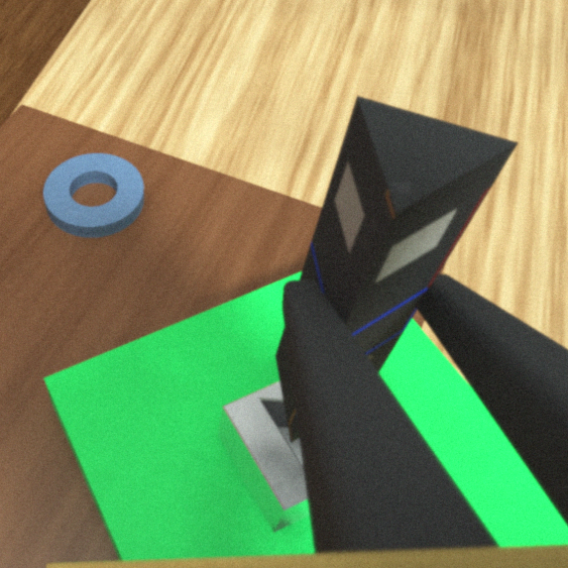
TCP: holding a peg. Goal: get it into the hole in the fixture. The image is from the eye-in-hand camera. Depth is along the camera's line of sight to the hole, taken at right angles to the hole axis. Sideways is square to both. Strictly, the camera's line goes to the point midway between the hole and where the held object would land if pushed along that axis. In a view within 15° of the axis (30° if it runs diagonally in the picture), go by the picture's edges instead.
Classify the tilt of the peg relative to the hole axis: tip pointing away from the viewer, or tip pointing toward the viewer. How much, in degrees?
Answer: 1 degree away
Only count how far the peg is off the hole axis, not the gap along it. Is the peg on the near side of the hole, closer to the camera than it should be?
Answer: Yes
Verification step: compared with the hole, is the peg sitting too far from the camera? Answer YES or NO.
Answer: NO
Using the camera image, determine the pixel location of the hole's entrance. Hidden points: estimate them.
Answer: (310, 428)
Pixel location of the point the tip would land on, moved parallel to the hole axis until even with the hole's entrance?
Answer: (294, 437)
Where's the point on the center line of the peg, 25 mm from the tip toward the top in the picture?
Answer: (333, 345)
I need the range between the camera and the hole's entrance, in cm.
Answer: 19.8 cm
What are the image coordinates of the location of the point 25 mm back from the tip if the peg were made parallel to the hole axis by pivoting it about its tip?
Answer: (331, 343)
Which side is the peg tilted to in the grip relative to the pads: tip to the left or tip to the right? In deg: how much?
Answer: 1 degree right
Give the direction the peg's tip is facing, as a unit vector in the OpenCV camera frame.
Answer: [0.04, 0.55, 0.83]
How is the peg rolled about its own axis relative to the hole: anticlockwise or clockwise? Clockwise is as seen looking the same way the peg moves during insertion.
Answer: Clockwise
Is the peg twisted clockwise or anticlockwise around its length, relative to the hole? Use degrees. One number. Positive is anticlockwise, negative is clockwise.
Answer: -22
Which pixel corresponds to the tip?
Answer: (310, 396)
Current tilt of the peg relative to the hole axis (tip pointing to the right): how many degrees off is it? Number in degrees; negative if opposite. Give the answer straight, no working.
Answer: -1
